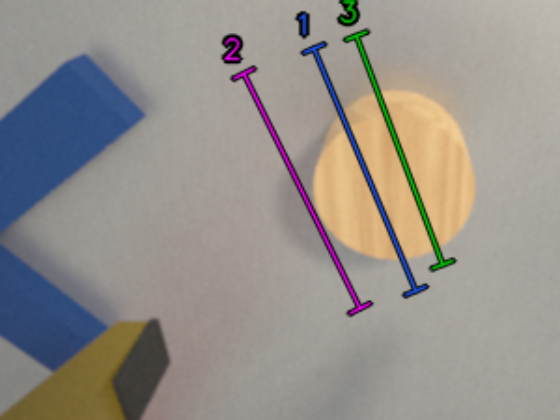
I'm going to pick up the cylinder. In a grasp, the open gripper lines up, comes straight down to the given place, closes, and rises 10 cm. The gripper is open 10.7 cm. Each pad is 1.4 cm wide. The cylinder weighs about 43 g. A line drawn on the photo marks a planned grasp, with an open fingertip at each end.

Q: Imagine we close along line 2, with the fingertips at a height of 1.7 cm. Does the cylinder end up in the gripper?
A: No.
